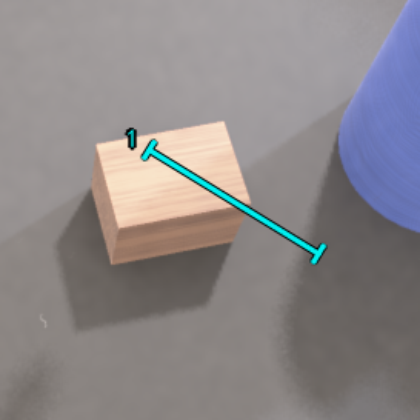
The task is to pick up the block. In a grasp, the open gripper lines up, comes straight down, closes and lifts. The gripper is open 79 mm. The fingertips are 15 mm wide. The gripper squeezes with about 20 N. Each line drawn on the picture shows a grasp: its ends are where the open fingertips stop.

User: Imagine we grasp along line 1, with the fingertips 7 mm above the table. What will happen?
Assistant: It slips out as the fingers close.
